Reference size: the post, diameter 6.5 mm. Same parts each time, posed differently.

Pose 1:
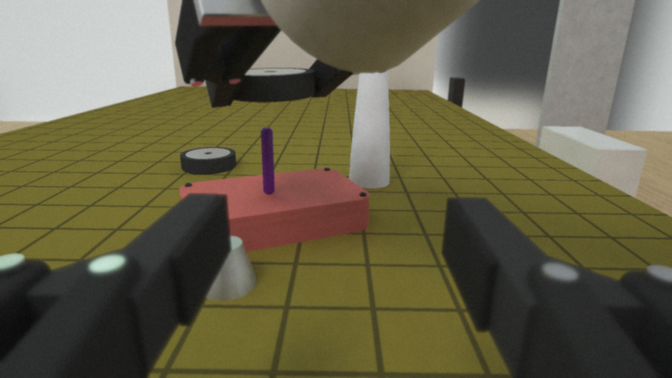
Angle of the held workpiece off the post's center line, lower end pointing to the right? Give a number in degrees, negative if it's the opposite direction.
2
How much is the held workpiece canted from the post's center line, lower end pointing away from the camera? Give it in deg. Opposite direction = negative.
1
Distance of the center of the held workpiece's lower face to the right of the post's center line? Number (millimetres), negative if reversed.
3

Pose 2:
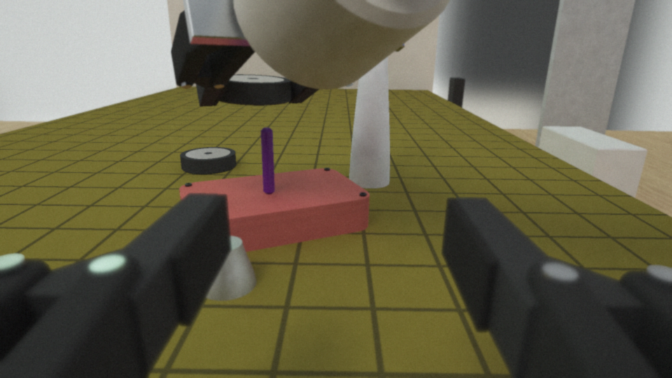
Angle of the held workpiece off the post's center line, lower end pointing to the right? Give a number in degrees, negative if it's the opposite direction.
-2
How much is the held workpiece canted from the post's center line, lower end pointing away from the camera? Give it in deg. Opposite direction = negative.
2
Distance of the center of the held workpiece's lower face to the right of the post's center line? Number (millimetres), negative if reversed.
-7

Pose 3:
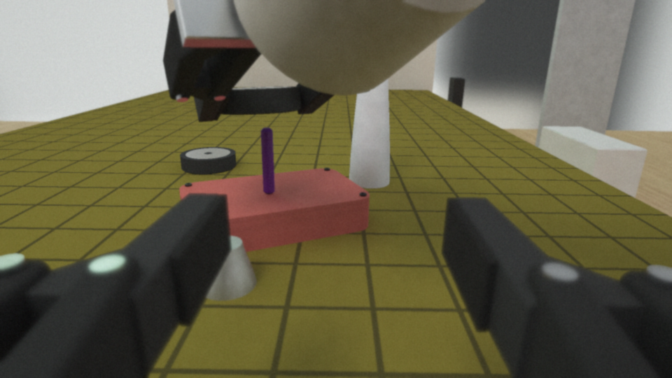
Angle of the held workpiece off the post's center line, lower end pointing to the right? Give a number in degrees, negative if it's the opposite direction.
2
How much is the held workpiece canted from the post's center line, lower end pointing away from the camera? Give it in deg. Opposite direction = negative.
-4
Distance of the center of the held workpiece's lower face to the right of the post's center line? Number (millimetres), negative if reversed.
-4

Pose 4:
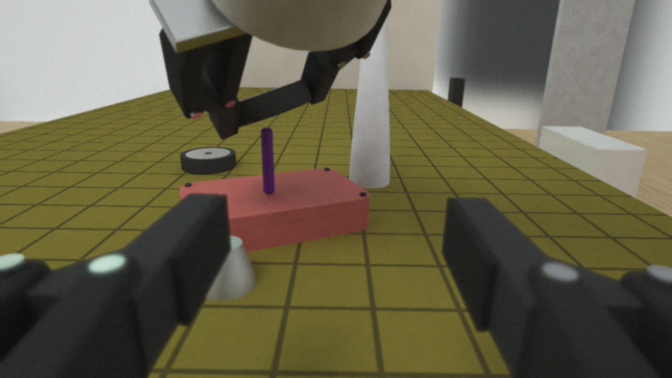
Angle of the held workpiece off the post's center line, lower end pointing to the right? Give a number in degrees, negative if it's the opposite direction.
19
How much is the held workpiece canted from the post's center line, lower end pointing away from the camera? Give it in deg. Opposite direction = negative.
-6
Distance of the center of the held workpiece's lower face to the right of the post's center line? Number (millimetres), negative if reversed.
4

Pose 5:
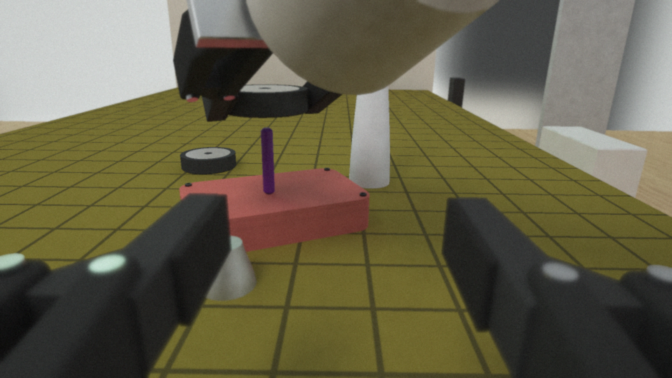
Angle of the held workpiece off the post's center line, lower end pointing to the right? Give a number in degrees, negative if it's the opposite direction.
0
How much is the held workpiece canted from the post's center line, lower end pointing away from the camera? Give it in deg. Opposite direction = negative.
0
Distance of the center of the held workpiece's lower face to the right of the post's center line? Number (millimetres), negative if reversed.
0

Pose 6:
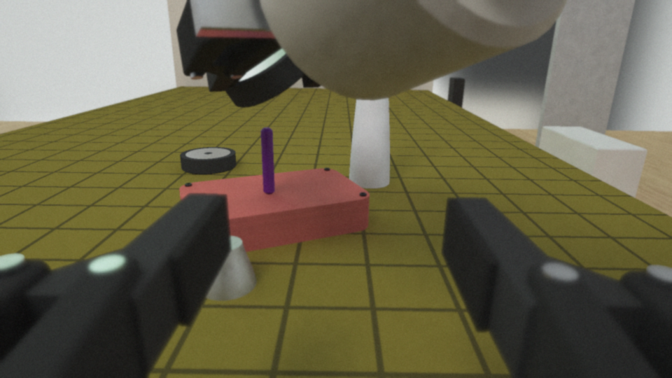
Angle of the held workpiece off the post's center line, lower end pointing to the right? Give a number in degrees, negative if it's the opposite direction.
30
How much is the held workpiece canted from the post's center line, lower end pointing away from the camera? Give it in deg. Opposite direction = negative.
15
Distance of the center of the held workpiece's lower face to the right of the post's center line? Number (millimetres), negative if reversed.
4

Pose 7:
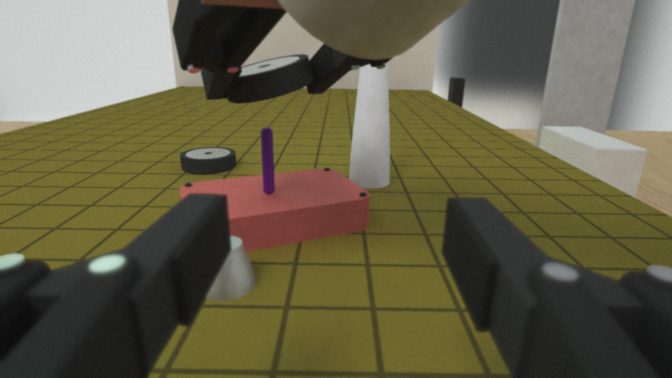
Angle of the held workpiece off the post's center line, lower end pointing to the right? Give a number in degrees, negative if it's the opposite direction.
14
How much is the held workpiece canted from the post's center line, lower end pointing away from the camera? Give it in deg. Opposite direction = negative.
5
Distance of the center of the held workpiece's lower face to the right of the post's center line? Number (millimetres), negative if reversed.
3

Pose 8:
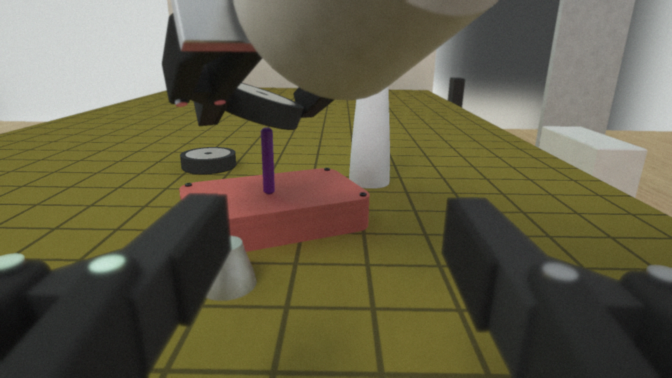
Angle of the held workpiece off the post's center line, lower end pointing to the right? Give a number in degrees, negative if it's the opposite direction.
-19
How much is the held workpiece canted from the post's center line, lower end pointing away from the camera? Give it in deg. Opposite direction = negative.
0
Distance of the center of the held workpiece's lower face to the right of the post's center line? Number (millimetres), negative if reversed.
-5
